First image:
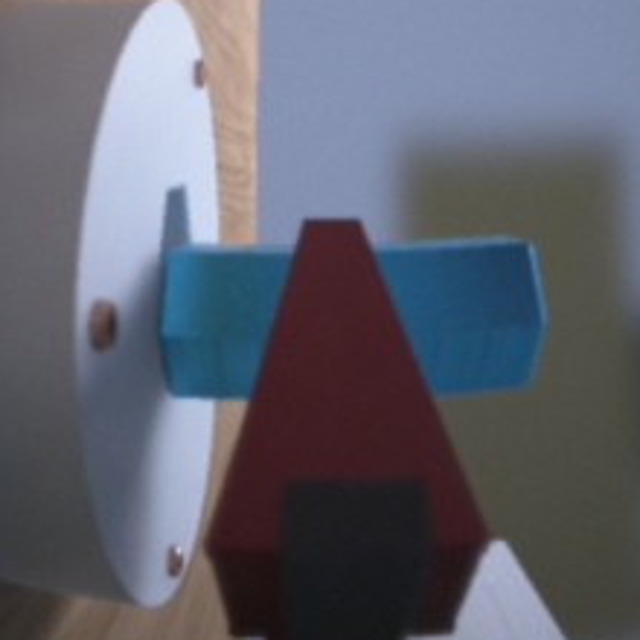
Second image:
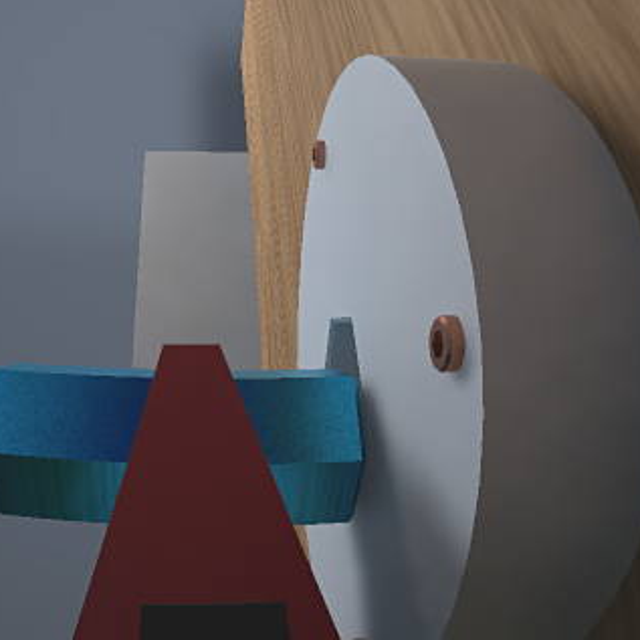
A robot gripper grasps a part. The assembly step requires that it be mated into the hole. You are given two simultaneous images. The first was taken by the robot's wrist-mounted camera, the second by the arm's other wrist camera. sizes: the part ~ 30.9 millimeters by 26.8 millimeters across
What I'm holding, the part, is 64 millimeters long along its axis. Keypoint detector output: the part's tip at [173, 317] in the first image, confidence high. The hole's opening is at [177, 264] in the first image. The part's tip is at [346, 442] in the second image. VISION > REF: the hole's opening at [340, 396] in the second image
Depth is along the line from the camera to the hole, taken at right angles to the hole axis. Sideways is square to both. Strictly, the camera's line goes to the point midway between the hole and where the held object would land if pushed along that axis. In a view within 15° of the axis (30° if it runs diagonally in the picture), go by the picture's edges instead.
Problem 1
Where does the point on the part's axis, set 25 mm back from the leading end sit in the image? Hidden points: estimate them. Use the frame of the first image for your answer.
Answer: [310, 319]
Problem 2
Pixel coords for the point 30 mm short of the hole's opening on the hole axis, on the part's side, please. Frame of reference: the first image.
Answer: [326, 267]
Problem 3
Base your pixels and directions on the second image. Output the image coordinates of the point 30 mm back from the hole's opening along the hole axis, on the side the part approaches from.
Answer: [193, 399]
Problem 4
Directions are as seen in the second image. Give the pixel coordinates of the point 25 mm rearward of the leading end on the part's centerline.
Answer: [211, 445]
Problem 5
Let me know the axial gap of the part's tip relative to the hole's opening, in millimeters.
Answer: 1.8
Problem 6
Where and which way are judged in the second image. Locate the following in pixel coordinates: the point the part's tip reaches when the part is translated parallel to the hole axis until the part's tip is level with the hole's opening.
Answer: [356, 441]
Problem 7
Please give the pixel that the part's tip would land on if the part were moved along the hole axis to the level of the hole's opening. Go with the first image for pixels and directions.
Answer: [164, 316]
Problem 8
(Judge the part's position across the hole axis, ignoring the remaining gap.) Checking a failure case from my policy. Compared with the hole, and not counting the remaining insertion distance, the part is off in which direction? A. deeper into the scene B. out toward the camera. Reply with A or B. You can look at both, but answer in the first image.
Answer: B
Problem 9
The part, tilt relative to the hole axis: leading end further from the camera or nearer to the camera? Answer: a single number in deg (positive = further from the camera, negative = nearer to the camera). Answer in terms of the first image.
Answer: -0.5
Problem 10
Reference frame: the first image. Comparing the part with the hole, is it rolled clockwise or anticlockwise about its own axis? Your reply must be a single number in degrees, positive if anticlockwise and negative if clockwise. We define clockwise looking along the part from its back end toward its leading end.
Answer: -1.5
